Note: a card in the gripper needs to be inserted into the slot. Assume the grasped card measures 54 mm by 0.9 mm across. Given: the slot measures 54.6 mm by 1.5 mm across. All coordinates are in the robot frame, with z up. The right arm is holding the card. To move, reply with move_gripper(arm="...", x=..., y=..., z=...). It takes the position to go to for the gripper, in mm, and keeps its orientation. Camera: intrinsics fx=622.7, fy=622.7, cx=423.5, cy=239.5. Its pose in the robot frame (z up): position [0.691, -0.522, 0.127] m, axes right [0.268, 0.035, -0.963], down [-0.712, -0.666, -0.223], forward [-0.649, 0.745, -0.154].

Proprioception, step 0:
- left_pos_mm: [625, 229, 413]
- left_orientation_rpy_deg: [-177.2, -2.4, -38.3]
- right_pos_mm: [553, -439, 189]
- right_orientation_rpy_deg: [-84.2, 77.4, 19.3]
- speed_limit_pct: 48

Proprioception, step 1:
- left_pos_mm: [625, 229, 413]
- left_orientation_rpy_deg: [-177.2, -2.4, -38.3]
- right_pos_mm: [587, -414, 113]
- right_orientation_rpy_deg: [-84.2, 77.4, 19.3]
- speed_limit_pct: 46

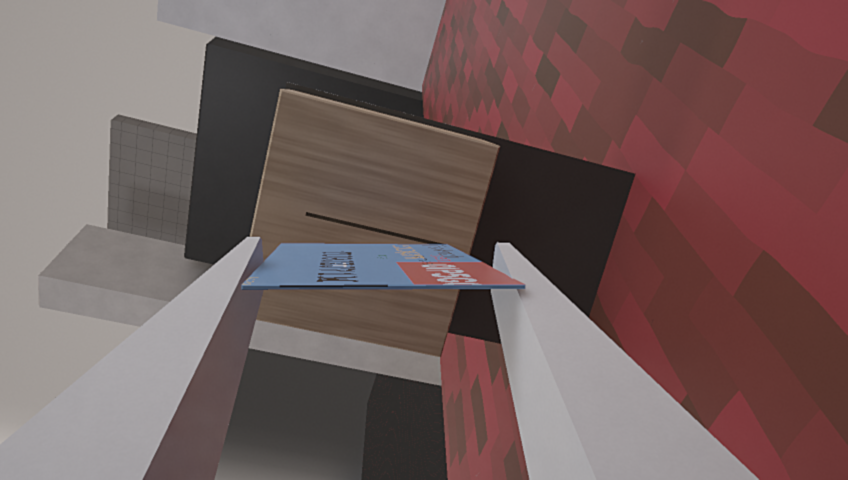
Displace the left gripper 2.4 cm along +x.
move_gripper(arm="left", x=649, y=229, z=413)
